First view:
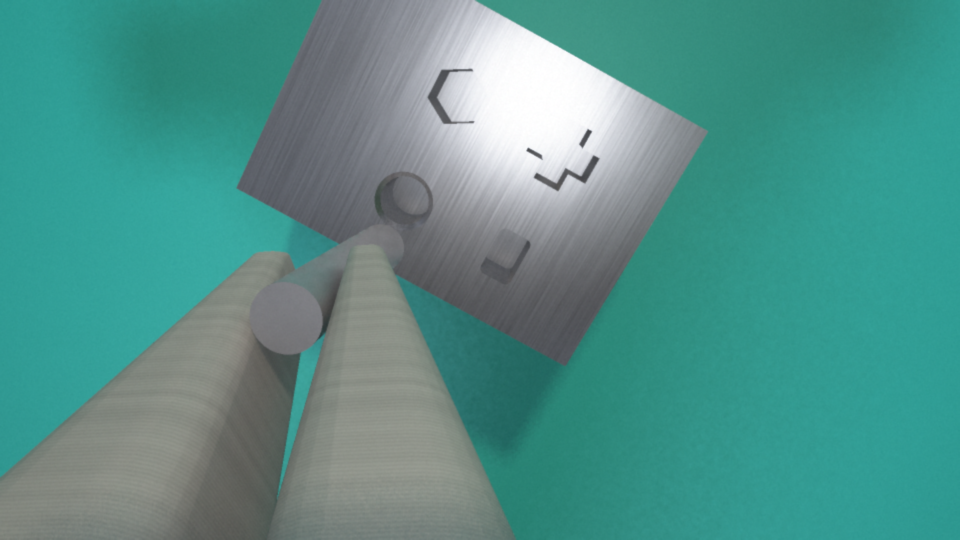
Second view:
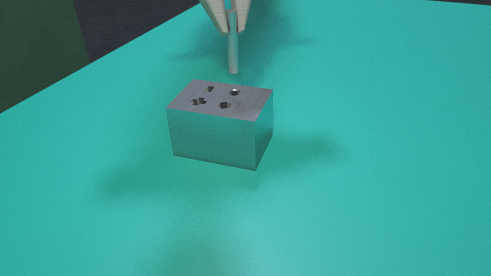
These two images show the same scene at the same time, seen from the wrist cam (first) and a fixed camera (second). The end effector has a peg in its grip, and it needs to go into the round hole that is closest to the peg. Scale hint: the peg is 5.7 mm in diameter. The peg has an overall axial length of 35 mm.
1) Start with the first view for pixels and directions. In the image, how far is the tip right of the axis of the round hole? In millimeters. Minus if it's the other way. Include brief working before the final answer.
Tip at [380, 247], round hole at [403, 201]
Gap along the axis ≈ 11.1 mm
Pushed straight in, it lands at [397, 231]
Its miss has a component of 7.0 px left
Scale that way ≈ 7.39 px/mm
Offset = 7.0 / 7.39 = 0.9 mm
So: -0.9
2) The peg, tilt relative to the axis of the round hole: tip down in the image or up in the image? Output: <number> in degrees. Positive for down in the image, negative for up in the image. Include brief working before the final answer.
Tip at [380, 247]
30 mm back along its center line: [304, 304]
If it were straight, that would be at [307, 318]
The difference has a component of 13.6 px up in the image
At about 11.78 px/mm, that's 13.6 / 11.78 = 1.2 mm
Its back end leans asin(1.2 / 30) = 2° that way, so its tip points down in the image
So: 2
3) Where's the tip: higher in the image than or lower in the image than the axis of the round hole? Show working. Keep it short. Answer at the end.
Tip at [380, 247], round hole at [403, 201]
Gap along the axis ≈ 11.1 mm
Pushed straight in, it lands at [397, 231]
Its miss has a component of 30.5 px down in the image
Scale that way ≈ 7.4 px/mm
Offset = 30.5 / 7.4 = 4.1 mm
So: lower
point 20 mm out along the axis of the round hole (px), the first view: [371, 226]
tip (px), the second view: [233, 71]
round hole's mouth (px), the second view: [234, 92]
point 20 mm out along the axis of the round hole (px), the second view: [232, 59]
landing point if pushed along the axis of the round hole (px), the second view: [234, 88]
